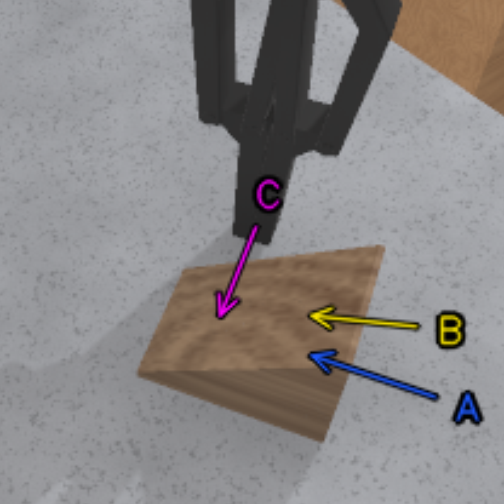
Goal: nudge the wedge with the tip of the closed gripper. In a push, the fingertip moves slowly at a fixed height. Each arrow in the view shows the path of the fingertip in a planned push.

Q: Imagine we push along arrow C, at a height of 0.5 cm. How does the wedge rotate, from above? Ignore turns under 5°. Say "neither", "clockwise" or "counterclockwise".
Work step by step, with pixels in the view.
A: The push goes from (256, 226) to (220, 315).
In the view, it goes mostly down.
The center of mass is at (280, 335). Projected to the push's height, it's at (276, 353).
The push's line passes left of the center of mass.
Pushing down, left of the center of mass, turns it counterclockwise.
Answer: counterclockwise
